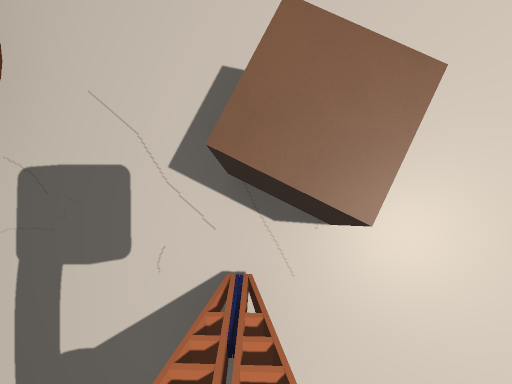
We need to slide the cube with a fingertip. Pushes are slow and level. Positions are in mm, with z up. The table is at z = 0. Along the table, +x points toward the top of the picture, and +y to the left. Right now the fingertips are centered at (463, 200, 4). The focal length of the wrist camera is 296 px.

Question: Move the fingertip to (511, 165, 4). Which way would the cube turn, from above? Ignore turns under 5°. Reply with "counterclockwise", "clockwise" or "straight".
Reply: counterclockwise

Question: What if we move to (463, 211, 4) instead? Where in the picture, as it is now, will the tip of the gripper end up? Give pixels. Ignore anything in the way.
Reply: (211, 280)

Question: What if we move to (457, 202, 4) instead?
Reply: (235, 296)

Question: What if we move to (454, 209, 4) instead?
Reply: (215, 303)
